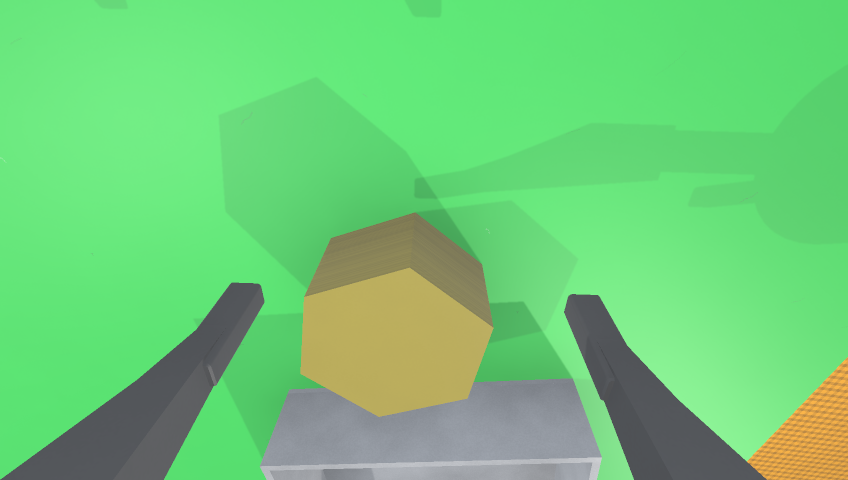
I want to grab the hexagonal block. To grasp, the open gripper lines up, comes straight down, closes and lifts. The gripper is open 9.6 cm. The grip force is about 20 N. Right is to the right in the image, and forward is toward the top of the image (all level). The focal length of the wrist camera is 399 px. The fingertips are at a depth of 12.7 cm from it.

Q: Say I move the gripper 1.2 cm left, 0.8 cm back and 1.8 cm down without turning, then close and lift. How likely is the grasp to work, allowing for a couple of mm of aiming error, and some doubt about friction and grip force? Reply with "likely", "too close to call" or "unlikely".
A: unlikely
